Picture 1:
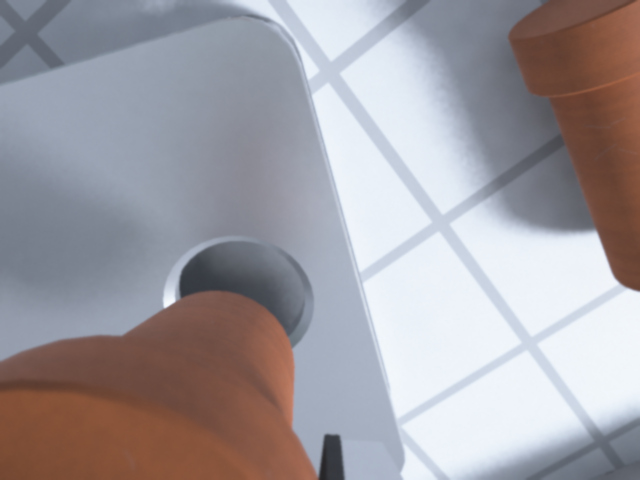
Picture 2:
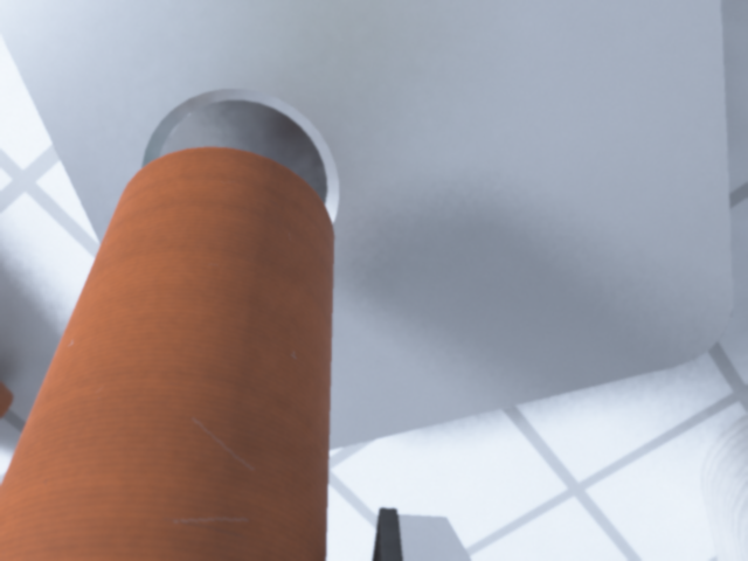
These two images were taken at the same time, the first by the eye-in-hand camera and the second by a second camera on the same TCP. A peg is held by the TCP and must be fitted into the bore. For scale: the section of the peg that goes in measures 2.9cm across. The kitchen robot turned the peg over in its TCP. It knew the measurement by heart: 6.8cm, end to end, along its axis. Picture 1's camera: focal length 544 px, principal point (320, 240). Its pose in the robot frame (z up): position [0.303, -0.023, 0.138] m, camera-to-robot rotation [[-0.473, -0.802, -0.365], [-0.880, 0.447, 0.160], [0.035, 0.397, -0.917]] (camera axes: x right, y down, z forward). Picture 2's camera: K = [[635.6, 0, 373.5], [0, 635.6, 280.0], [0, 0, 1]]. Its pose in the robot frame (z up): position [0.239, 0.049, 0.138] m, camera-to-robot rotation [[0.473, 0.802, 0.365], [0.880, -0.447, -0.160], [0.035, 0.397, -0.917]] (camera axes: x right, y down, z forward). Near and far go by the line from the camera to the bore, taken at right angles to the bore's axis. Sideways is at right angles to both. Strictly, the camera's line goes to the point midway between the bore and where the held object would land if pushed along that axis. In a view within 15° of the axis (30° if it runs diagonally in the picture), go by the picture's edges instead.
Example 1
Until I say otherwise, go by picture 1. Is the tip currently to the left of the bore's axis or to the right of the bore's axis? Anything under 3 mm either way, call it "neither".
neither
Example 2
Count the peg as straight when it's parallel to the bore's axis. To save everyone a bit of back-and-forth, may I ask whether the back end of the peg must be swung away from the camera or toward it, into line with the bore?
Away
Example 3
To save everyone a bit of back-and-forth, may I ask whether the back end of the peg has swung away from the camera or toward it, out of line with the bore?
Toward
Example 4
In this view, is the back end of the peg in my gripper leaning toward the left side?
Yes
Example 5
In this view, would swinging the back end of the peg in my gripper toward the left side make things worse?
Yes
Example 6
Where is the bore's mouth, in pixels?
(239, 304)
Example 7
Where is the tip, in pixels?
(215, 369)
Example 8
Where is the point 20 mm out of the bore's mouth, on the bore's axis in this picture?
(228, 358)
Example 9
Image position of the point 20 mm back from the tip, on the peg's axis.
(194, 407)
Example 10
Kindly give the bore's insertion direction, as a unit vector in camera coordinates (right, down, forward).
[-0.03, -0.40, 0.92]
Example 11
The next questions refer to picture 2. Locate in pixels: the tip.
(228, 237)
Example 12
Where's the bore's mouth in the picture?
(241, 190)
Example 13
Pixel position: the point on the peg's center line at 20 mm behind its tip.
(204, 353)
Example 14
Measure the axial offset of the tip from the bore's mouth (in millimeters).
23.7
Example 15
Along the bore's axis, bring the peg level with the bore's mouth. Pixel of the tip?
(252, 191)
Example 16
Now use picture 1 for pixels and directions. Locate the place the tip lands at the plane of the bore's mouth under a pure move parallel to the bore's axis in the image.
(230, 304)
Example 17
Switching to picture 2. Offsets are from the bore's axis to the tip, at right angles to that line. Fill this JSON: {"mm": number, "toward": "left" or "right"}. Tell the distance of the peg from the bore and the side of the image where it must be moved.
{"mm": 1.8, "toward": "left"}
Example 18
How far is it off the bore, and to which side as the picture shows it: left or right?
1.8 mm to the right
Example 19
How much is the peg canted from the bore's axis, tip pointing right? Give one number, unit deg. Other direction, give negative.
-11
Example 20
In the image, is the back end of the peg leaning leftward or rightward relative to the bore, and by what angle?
Rightward, 11°
